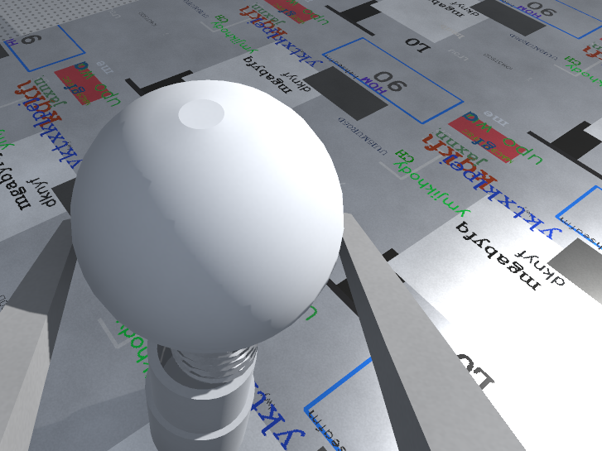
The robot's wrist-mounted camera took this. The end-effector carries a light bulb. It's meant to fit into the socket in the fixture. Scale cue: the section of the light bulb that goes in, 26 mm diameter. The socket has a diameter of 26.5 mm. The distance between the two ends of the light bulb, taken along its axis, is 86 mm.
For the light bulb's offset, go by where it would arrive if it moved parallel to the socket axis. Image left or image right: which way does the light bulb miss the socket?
Image right
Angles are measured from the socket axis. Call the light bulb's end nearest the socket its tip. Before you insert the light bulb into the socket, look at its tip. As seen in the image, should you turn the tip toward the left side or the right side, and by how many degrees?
The left side, 4 degrees
